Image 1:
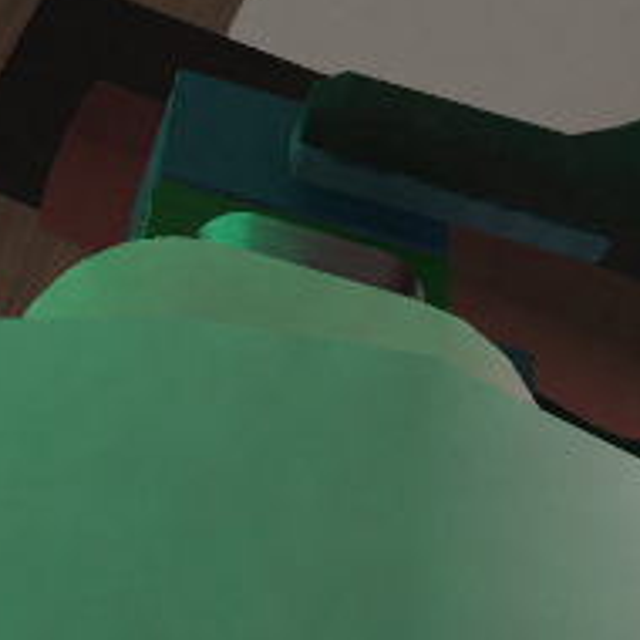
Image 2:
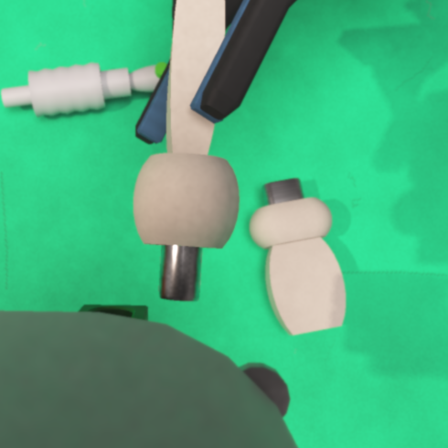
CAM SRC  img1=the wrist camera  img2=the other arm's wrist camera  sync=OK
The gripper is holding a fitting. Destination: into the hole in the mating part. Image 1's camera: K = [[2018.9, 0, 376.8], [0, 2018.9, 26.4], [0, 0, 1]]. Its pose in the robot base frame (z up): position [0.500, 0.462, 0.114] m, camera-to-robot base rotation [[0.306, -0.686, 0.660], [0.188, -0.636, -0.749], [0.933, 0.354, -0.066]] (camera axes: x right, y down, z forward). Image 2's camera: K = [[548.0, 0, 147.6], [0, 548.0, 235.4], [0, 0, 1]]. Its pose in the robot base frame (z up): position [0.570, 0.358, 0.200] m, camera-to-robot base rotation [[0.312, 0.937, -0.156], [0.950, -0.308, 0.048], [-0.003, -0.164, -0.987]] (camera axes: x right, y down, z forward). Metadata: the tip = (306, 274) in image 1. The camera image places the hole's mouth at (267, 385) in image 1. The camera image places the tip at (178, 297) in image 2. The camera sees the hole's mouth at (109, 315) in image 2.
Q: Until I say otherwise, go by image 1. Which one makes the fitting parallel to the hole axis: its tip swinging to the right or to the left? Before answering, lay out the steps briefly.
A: Tip at (306, 274)
10 mm back along its center line: (286, 377)
If it were straight, that would be at (296, 388)
The difference has a component of 11.4 px to the left
At about 18.45 px/mm, that's 11.4 / 18.45 = 0.6 mm
Its rear end leans asin(0.6 / 10) = 3° that way, so its tip points to the right
=> left

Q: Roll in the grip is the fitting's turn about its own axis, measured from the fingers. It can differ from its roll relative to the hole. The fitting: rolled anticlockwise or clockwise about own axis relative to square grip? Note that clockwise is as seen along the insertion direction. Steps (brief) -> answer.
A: Across its tip, its midline runs from (197, 243) to (415, 306)
Square in the fingers, that would run from (194, 272) to (419, 277)
So it's rolled about 18° clockwise
=> clockwise

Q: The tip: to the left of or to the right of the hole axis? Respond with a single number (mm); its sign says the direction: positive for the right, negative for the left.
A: 1.7

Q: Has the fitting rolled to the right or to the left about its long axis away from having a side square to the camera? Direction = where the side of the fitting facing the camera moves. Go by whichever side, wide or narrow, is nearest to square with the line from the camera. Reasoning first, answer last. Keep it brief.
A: Across its tip, its midline runs from (197, 243) to (415, 306)
Square to the camera, that would run from (194, 253) to (417, 296)
So it's rolled about 6° to the right
=> right

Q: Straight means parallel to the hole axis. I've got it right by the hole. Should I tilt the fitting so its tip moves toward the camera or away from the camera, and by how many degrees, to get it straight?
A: Tip toward the camera, 4°

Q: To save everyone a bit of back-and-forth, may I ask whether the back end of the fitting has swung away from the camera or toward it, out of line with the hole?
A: Toward

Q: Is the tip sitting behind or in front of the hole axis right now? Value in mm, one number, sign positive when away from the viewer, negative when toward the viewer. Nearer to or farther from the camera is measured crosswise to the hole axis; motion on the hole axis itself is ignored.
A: -11.4

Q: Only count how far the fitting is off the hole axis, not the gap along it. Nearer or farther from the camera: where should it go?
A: farther

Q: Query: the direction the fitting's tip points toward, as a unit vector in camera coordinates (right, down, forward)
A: [0.08, -0.45, 0.89]

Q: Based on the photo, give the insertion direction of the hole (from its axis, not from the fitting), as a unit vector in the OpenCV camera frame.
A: [0.02, -0.51, 0.86]

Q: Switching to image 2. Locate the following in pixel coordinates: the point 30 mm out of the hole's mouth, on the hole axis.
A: (109, 134)

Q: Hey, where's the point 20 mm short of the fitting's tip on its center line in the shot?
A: (185, 178)

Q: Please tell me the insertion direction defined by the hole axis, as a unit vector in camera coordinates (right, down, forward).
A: [-0.01, 1.00, 0.05]

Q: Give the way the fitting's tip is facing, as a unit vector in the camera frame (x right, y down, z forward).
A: [-0.06, 1.00, -0.02]

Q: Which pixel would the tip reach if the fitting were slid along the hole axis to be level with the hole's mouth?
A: (177, 315)

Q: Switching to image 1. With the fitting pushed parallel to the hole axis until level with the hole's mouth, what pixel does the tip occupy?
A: (309, 243)
